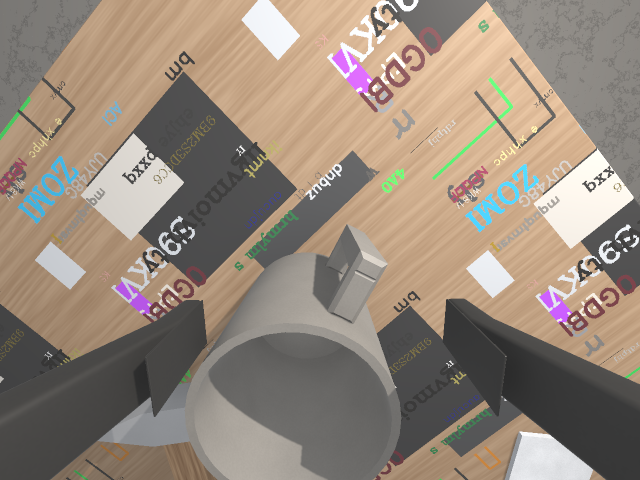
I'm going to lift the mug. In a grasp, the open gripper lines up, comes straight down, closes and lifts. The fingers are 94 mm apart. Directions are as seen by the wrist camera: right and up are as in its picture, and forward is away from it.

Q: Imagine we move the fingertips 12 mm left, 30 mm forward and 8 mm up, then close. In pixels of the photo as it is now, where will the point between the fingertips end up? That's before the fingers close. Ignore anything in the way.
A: (298, 288)

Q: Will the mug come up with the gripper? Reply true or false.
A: true

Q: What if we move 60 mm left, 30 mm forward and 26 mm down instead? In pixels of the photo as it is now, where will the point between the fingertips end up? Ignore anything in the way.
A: (202, 356)

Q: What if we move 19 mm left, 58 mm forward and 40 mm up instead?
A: (290, 226)
